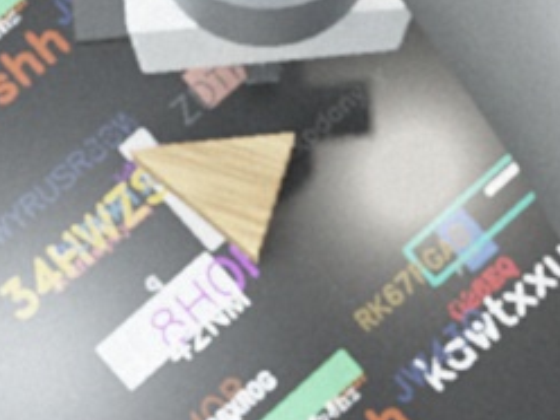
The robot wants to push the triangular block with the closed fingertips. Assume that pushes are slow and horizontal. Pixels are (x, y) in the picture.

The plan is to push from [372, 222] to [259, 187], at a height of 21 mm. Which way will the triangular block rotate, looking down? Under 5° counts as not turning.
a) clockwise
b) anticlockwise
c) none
c
